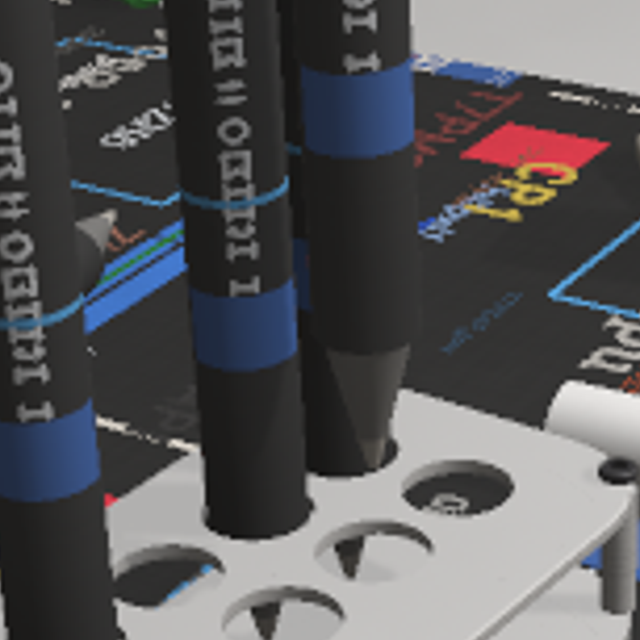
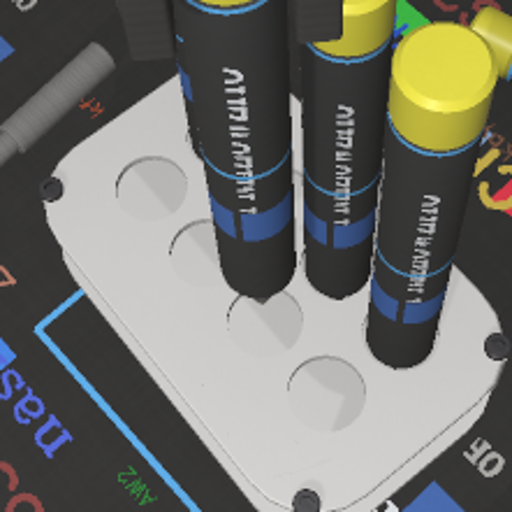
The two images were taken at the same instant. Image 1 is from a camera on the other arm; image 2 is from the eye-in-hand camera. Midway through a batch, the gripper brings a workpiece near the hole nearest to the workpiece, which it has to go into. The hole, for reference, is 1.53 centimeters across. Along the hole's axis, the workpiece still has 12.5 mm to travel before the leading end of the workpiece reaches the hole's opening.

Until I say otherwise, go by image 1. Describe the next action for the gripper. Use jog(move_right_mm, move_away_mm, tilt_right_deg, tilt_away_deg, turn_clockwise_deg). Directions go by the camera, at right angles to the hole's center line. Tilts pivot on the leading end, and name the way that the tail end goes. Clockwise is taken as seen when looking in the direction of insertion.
jog(-0.6, 0.0, 0, 0, 0)
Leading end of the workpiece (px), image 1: x=373, y=466
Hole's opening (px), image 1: x=373, y=550
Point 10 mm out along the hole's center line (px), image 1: x=370, y=483
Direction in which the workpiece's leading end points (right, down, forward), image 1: [0.03, 0.88, 0.47]
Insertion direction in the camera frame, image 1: [0.03, 0.88, 0.47]
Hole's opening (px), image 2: x=264, y=320
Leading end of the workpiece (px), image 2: x=262, y=301
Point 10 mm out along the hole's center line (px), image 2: x=263, y=303
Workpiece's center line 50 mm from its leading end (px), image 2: x=250, y=189
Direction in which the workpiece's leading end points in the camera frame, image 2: [0.07, 0.45, 0.89]
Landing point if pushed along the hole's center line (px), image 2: x=264, y=323
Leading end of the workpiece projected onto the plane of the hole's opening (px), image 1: x=378, y=550
